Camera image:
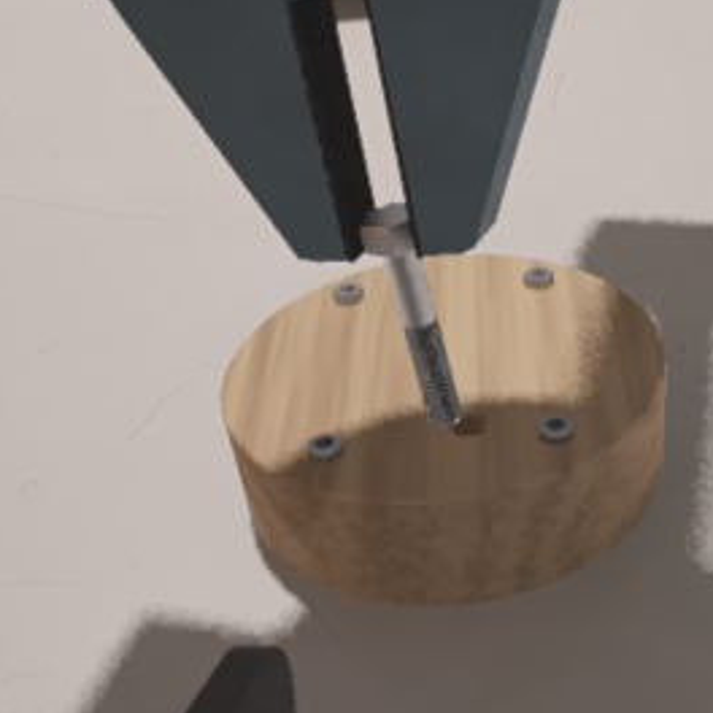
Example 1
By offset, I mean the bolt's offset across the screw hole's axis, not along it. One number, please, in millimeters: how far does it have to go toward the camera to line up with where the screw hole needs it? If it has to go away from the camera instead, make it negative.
-9 mm

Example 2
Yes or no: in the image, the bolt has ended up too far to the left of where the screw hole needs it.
Yes

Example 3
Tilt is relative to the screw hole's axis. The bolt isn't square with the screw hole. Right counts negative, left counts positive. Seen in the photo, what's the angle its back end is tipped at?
6.5°

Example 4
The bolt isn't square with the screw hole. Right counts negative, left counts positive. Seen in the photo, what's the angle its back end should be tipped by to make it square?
-6.5°

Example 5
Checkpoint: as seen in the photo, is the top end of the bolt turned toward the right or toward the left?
left

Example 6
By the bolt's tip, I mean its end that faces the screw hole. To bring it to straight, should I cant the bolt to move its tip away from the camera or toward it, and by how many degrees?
Tip away from the camera, 2.5°

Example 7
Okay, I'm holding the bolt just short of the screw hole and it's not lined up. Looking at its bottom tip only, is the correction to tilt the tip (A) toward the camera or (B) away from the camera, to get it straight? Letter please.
B

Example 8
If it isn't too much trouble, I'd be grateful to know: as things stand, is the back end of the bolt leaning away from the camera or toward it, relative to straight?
Away
